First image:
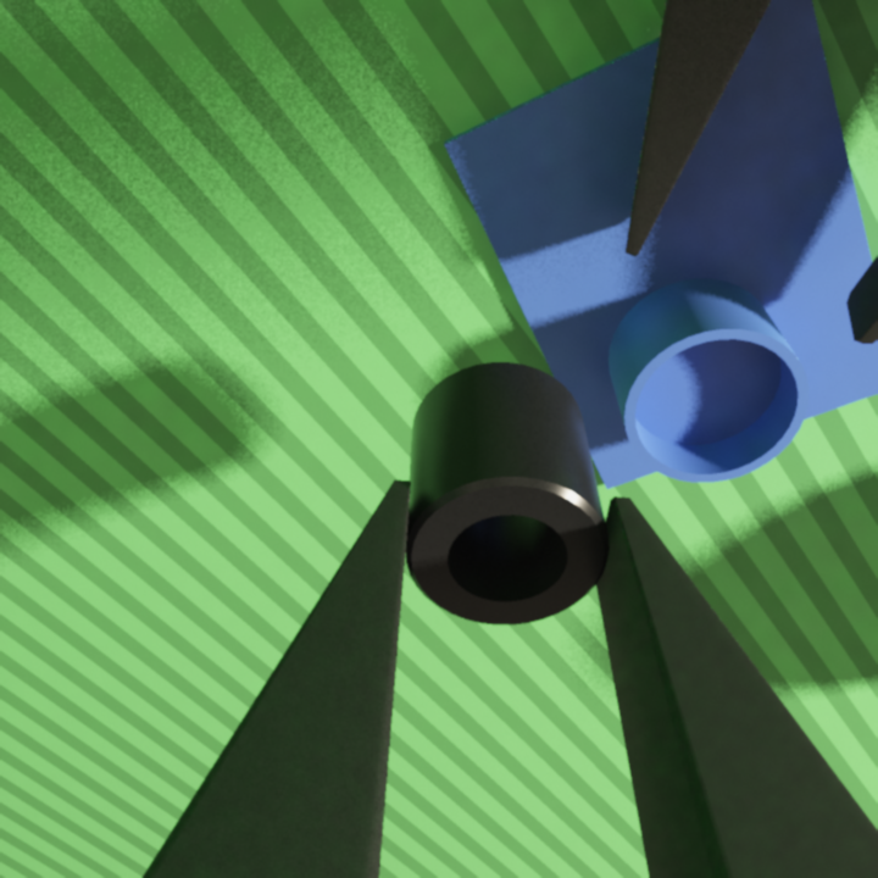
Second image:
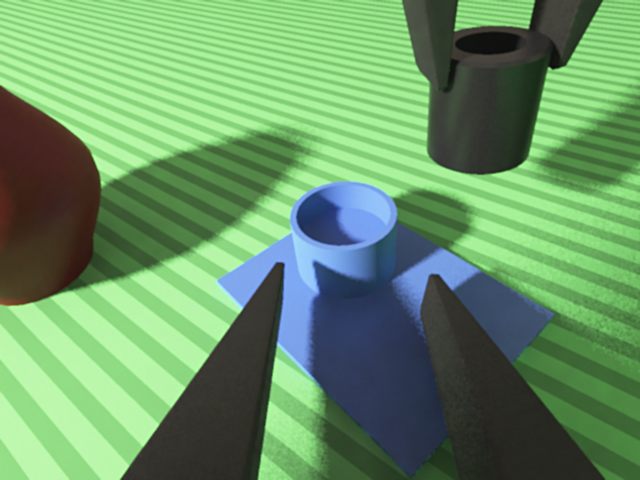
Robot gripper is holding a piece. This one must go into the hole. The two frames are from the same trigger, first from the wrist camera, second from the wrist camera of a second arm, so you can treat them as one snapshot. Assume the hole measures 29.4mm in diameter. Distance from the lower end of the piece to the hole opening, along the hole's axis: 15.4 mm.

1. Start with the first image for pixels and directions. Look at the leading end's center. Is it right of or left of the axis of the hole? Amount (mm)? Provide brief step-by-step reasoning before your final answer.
Leading end at (497, 435), hole at (715, 410)
Gap along the axis ≈ 15.4 mm
Pushed straight in, it lands at (494, 388)
Its miss has a component of 208.7 px left
Scale that way ≈ 5.55 px/mm
Offset = 208.7 / 5.55 = 37.6 mm
Answer: 37.6 mm left
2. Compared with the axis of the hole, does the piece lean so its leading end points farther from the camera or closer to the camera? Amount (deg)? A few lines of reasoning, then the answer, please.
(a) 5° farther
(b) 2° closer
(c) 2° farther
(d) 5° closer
If it were straight, the piece would be seen about 34° from end-on
It's seen about 36° from end-on
Its back end leans 36 - 34 = 2° farther from the camera, so its leading end points closer to the camera
Answer: b
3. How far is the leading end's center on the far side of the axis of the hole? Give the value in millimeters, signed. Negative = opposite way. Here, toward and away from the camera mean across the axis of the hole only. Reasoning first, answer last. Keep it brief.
The first image: leading end at (497, 435), hole at (715, 410)
The second image: leading end at (476, 147), hole at (342, 212)
Let g be the gap along the axis, d the offset away from the first image's camera, and s the offset to the right in the first image
s ≈ -37.6 mm
In the first image it looks -10.2 mm out along the axis: 0.58 g + 0.8 d + 0.16 s = -10.2
In the second image it looks 40.5 mm across the axis (right is positive): -0.55 d - 0.83 s = 40.5
Solving: g = 16.1 mm, d = -16.9 mm
Answer: -16.9
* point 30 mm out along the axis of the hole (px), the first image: (762, 511)
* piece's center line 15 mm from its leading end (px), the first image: (502, 492)
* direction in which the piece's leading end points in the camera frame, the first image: [0.01, -0.59, 0.81]
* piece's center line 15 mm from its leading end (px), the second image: (482, 99)
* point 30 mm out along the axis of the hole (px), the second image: (336, 126)
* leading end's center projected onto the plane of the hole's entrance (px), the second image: (469, 189)
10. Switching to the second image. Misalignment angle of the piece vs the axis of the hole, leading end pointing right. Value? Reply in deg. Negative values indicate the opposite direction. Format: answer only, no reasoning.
2
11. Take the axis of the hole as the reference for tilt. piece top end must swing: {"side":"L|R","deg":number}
{"side":"R","deg":2}
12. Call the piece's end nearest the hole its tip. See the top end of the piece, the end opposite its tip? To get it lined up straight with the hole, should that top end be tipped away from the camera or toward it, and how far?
Toward the camera, 2 degrees.
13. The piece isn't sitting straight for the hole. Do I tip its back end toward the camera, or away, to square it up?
Toward
